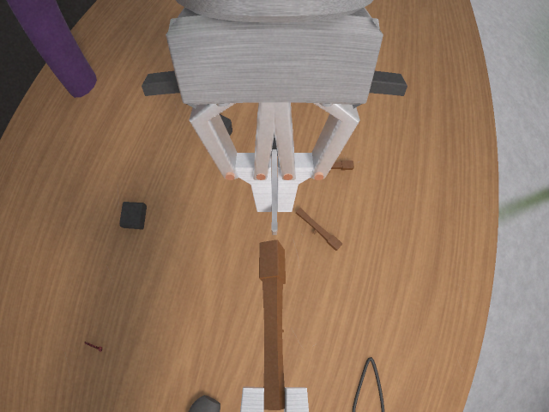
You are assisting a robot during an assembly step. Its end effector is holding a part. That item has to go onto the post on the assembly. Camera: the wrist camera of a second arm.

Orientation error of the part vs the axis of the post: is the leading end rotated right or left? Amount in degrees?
Left, 1 degree
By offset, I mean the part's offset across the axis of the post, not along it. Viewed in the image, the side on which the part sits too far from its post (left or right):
Left
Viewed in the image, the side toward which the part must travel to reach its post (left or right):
Right
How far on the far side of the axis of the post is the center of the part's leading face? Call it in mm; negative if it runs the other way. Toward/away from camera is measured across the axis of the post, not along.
-6
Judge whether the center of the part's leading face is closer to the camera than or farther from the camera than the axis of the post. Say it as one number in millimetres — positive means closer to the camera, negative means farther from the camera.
6
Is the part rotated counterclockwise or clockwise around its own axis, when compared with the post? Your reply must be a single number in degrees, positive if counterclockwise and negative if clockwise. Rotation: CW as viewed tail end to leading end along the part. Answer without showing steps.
18
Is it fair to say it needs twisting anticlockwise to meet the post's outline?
No
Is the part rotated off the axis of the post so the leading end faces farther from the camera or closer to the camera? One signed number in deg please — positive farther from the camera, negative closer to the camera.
2
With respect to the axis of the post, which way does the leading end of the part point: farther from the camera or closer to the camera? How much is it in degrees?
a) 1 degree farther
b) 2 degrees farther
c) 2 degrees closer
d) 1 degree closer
b
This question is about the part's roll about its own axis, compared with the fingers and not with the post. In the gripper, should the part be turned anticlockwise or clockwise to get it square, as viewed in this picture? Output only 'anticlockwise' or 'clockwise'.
clockwise
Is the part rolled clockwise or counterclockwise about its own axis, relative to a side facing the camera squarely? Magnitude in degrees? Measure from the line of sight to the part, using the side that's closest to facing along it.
Counterclockwise, 18 degrees
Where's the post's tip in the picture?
[274, 233]
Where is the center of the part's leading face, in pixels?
[272, 246]
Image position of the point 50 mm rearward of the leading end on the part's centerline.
[273, 344]
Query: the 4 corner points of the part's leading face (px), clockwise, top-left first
[259, 242], [277, 239], [285, 249], [267, 252]
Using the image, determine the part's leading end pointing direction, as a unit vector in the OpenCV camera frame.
[-0.01, -0.83, 0.56]
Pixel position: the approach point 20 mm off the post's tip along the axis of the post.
[274, 267]
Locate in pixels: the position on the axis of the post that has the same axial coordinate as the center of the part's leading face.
[274, 251]
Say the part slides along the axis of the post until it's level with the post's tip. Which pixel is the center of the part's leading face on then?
[272, 227]
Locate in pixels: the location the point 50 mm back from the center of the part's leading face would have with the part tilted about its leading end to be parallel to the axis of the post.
[272, 344]
